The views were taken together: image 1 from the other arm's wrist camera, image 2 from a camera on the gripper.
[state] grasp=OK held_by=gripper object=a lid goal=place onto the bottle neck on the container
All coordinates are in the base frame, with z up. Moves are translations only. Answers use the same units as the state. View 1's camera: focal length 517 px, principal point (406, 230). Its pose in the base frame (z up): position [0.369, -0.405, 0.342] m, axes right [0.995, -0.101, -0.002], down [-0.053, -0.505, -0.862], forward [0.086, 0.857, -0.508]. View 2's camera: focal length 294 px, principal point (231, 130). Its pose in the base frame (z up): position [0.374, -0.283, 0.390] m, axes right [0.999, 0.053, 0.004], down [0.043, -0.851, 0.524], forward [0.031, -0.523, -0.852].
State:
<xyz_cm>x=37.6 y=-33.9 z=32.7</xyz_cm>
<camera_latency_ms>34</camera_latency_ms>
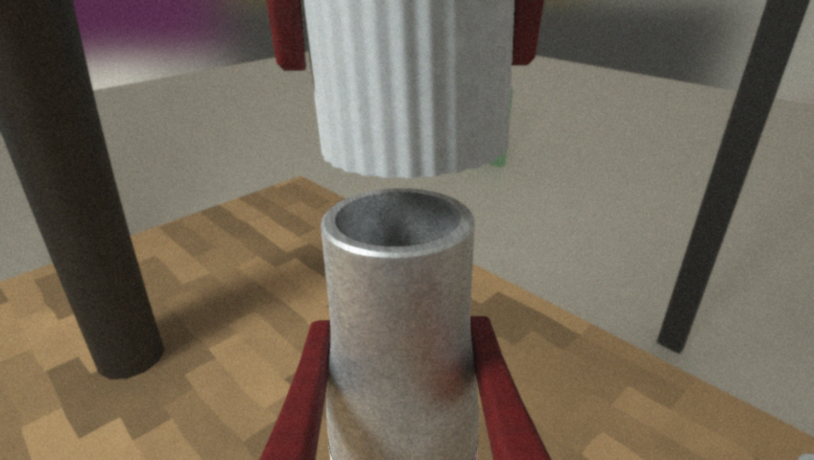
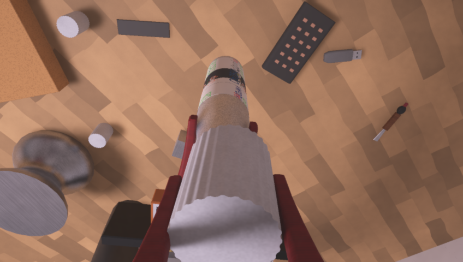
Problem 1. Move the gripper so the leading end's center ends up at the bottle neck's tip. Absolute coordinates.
x=37.3 y=-34.7 z=32.0
